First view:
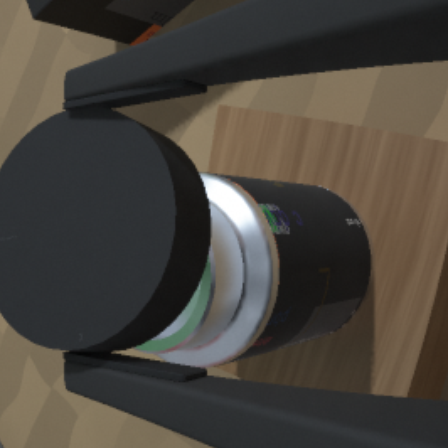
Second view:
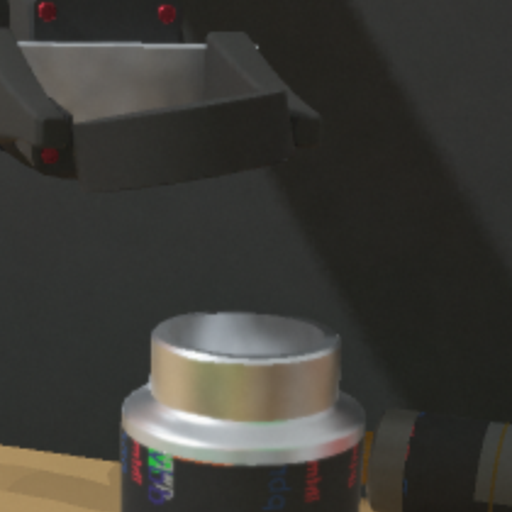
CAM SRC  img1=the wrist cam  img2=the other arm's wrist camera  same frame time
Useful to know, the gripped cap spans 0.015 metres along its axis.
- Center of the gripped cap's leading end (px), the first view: (109, 236)
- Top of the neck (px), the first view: (147, 273)
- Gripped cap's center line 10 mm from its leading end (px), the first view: (82, 229)
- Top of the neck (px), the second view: (246, 333)
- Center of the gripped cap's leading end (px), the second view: (187, 173)
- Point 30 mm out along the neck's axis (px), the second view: (251, 203)
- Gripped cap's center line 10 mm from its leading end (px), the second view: (180, 129)
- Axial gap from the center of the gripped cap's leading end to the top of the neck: 34 mm
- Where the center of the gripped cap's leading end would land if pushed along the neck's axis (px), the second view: (185, 315)
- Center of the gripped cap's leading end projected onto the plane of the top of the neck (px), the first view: (199, 235)
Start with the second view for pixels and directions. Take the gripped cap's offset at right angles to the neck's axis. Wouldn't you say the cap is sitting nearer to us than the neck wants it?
No
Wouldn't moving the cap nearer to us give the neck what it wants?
Yes
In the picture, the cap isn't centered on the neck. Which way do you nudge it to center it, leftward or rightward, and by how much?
Rightward, 15 mm
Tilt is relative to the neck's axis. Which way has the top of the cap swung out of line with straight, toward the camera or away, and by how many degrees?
Away from the camera, 5°
